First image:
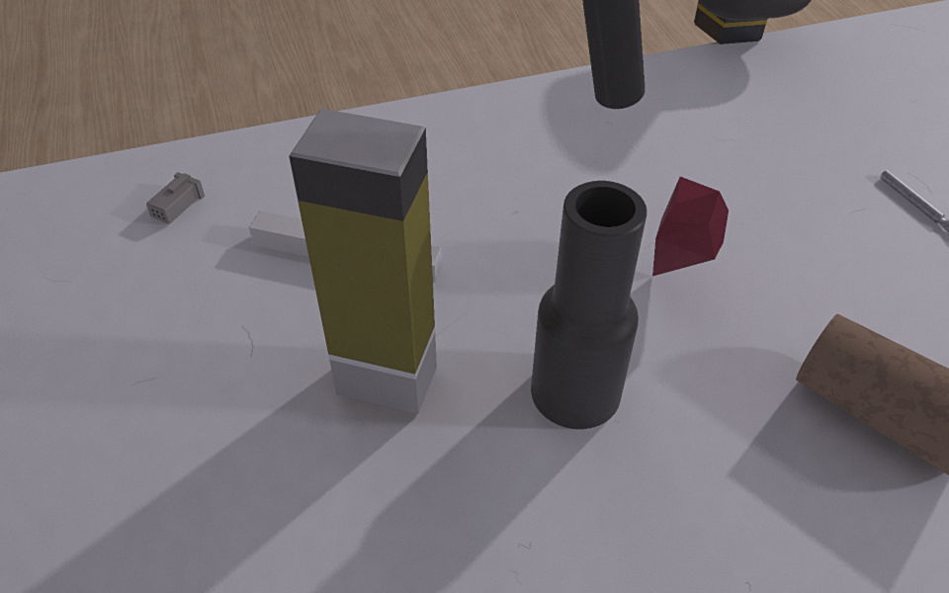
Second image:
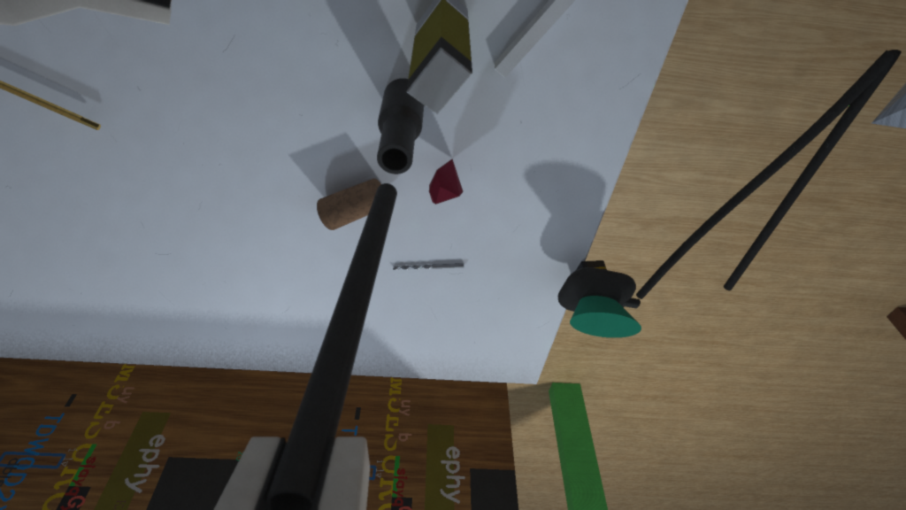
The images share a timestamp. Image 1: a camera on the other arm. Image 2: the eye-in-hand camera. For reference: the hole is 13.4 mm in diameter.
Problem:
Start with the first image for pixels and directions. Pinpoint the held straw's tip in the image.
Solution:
(619, 91)

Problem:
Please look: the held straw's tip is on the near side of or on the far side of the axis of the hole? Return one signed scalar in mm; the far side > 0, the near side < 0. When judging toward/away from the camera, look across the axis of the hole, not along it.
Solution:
-1.6

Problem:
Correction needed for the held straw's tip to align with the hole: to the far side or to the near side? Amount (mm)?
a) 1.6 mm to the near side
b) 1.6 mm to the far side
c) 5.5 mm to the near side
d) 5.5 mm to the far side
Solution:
b

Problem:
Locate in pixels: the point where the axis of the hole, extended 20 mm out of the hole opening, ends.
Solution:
(617, 133)

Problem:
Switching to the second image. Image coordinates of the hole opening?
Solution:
(394, 159)

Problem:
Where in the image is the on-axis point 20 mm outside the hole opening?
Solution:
(391, 182)

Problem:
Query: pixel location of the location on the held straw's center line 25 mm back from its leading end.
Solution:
(379, 215)

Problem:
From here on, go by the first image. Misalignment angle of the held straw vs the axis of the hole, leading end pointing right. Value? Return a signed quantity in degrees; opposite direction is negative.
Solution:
11

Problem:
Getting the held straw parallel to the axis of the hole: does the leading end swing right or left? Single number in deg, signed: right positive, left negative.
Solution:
-11

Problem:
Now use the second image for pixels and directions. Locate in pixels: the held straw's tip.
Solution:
(386, 192)

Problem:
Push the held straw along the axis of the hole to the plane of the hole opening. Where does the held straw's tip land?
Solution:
(392, 157)

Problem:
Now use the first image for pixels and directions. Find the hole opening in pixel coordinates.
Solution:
(605, 206)

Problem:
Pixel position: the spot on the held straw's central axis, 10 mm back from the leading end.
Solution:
(615, 50)

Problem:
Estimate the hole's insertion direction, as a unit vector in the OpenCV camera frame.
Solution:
[-0.01, 0.67, 0.74]

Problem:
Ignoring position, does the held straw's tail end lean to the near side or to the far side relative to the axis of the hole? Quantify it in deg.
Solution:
Near side, 8°

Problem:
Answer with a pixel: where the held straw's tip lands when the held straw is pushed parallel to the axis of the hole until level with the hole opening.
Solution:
(601, 210)
